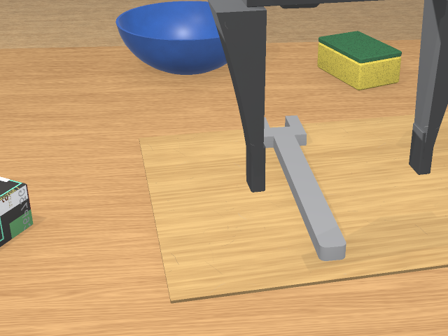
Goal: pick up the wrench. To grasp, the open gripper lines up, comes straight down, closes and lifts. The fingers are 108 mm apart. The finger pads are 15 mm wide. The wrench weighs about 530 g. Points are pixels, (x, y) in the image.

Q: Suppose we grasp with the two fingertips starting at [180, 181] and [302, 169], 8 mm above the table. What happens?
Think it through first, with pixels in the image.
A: Way in: a finger hits the wrench at [300, 161].
Answer: A finger hits the wrench on the way in.
